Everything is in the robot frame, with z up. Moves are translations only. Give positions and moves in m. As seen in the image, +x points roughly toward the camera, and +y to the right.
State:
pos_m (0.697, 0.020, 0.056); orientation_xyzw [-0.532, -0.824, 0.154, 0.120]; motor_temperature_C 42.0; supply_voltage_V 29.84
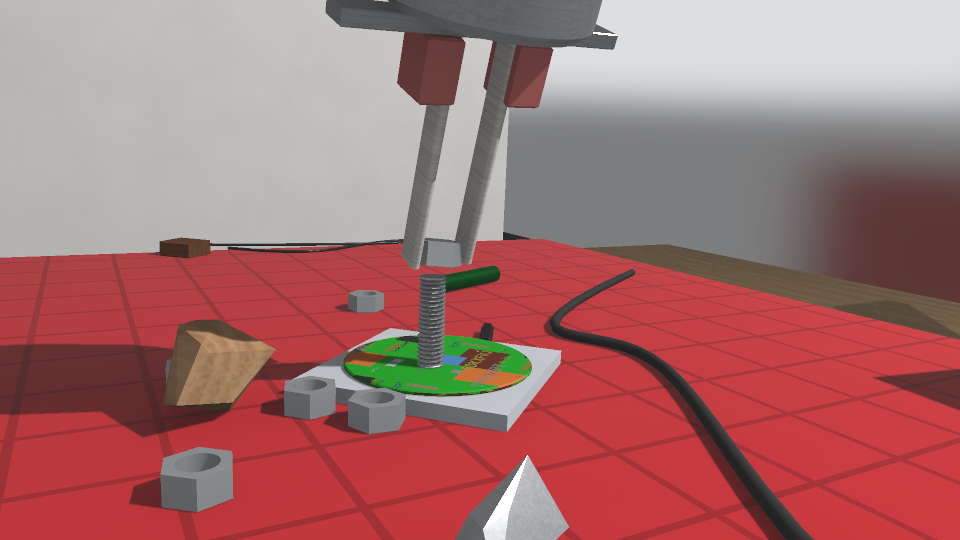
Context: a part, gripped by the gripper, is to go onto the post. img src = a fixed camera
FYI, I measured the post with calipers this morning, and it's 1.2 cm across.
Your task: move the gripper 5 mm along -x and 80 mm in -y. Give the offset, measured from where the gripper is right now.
(-0.005, -0.080, 0.000)
